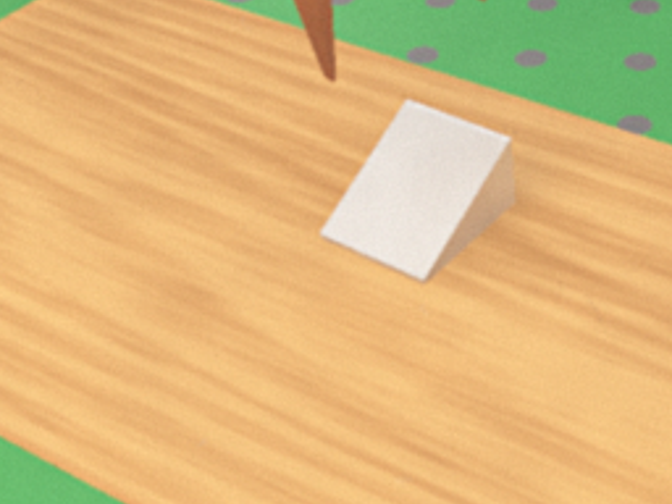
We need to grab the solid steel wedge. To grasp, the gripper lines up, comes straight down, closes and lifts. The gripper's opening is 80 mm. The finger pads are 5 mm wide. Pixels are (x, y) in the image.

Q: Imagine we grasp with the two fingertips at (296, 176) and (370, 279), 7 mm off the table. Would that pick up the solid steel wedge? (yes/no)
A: no
